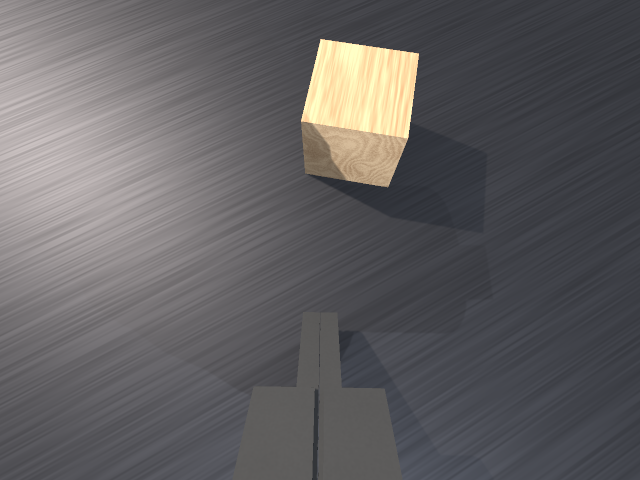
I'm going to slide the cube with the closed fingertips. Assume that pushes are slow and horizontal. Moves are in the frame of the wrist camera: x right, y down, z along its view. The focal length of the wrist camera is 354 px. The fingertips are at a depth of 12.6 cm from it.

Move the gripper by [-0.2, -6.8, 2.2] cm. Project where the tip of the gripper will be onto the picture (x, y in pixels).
[314, 146]

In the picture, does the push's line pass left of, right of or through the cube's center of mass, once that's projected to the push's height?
Left of it

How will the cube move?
It slides, and turns clockwise by about 20° (seen from above).
